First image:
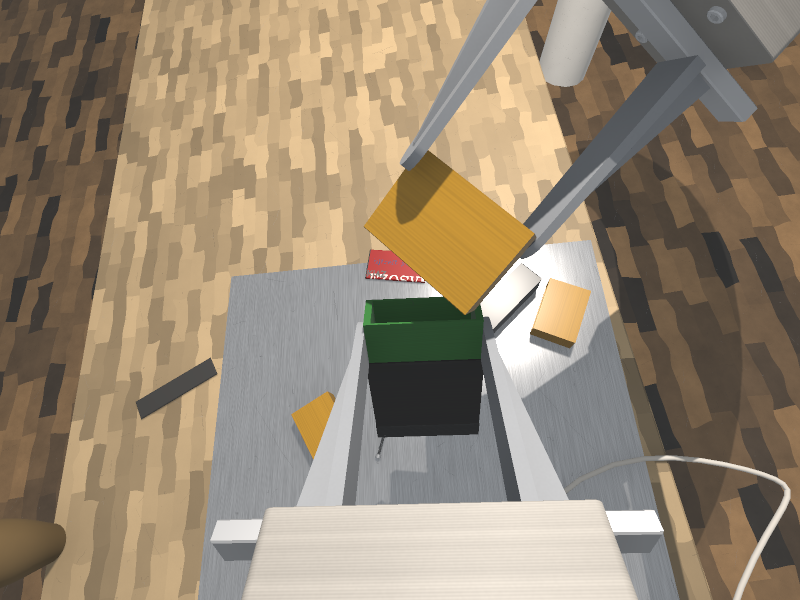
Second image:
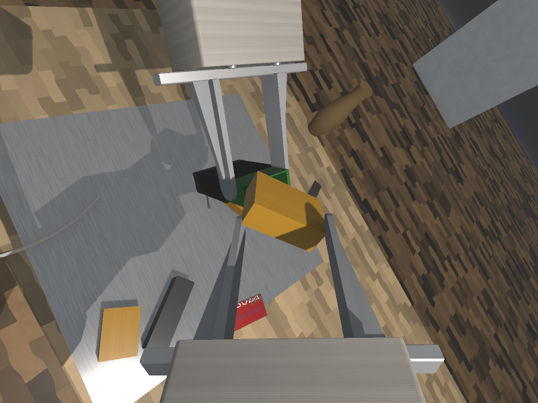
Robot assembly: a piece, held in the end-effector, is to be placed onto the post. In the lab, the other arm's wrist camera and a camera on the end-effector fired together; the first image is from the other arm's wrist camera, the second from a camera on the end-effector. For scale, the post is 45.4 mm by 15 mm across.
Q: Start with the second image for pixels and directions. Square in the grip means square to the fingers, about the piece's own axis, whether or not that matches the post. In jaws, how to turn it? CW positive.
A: -31°

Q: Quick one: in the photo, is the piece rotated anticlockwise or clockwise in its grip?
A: It's rotated clockwise in its grip.

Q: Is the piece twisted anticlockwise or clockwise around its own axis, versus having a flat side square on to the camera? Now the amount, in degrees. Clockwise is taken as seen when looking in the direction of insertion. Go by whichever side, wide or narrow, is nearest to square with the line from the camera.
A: 31° clockwise

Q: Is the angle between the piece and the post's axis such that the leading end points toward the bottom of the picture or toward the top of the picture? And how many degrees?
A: 34° up

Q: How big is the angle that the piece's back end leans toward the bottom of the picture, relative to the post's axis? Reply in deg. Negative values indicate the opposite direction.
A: +34

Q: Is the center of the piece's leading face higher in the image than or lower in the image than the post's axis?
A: Lower

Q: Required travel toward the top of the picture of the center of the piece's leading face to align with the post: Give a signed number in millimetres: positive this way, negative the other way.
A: +2

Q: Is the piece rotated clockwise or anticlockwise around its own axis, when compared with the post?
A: Clockwise

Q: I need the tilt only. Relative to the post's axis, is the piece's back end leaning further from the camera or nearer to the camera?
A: Nearer

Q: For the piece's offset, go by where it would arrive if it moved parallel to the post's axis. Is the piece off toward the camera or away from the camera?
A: away from the camera

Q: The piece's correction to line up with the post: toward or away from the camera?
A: Toward

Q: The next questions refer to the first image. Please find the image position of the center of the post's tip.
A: [422, 309]

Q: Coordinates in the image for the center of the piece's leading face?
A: [419, 269]

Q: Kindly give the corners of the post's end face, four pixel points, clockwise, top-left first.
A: [365, 299], [478, 295], [483, 320], [362, 325]

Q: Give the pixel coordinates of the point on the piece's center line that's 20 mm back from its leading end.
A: [454, 226]

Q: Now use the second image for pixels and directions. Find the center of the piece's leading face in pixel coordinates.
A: [283, 194]

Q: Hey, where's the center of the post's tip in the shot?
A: [267, 187]

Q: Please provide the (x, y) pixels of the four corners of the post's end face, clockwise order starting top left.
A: [239, 186], [288, 169], [291, 187], [243, 207]

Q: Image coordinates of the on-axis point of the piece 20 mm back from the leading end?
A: [283, 213]

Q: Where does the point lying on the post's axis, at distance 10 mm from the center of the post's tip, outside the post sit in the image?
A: [275, 189]

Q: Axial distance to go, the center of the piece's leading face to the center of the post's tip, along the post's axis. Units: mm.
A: 17 mm

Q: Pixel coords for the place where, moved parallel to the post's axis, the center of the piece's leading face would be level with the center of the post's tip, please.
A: [267, 190]

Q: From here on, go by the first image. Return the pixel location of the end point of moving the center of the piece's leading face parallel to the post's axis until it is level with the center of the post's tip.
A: [421, 305]
